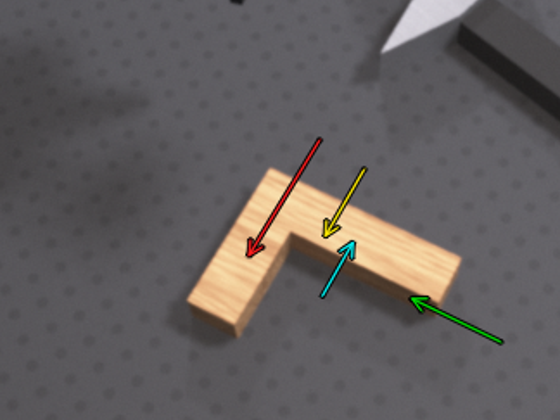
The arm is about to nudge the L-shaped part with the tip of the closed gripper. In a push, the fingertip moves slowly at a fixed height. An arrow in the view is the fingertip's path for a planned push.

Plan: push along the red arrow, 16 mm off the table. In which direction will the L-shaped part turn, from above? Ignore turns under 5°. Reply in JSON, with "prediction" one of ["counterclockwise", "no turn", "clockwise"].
{"prediction": "counterclockwise"}
